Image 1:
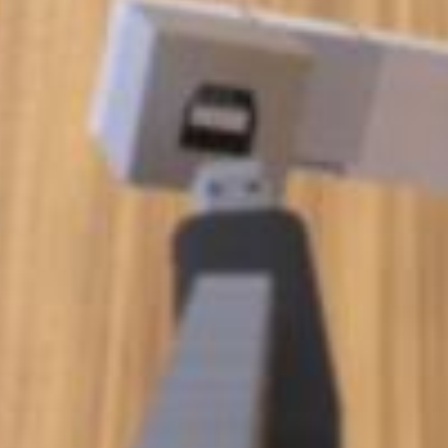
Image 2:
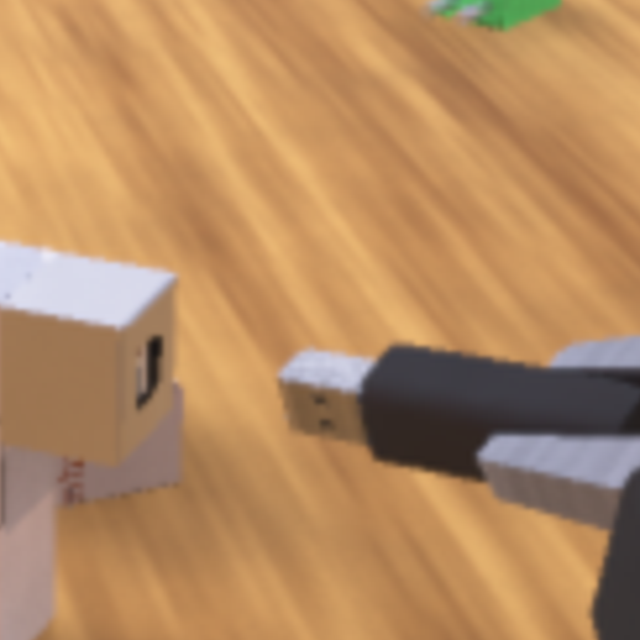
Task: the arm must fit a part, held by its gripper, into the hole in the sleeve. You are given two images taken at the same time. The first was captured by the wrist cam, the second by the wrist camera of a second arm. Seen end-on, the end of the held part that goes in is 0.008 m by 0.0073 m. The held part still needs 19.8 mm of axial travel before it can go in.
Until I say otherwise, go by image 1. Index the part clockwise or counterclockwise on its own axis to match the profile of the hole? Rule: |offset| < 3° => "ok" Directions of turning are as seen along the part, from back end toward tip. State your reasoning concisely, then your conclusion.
Across its tip, its midline runs from [191, 195] to [272, 189]
Matched to the hole, that would run from [192, 185] to [271, 198]
So it's rolled about 16° counterclockwise
Final answer: clockwise

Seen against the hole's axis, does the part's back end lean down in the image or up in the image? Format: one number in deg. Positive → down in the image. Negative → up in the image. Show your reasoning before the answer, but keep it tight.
Tip at [232, 192]
10 mm back along its center line: [238, 245]
If it were straight, that would be at [257, 224]
The difference has a component of 20.3 px down in the image
At about 10.12 px/mm, that's 20.3 / 10.12 = 2.0 mm
Its back end leans asin(2.0 / 10) = 12° that way, so its tip points up in the image
Final answer: 12

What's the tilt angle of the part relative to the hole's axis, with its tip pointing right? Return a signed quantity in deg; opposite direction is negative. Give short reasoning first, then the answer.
Tip at [232, 192]
10 mm back along its center line: [238, 245]
If it were straight, that would be at [257, 224]
The difference has a component of 18.0 px left
At about 10.52 px/mm, that's 18.0 / 10.52 = 1.7 mm
Its back end leans asin(1.7 / 10) = 10° that way, so its tip points right
Final answer: 10

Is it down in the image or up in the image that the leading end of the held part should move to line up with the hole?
up

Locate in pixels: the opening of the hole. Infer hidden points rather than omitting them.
[220, 119]

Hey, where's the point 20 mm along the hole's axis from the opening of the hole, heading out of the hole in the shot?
[265, 171]

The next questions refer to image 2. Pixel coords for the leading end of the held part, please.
[297, 385]

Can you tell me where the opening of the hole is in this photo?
[149, 370]

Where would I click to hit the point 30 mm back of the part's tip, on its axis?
[525, 427]

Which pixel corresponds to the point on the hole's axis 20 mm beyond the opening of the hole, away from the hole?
[304, 399]

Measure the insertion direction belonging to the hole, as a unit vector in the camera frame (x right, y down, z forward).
[-0.90, -0.19, 0.40]

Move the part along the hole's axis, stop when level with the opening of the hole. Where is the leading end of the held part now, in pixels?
[142, 356]

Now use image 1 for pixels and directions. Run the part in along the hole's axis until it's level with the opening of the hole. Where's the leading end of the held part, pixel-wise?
[191, 138]

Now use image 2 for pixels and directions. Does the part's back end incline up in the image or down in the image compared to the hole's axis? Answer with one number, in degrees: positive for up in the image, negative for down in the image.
0
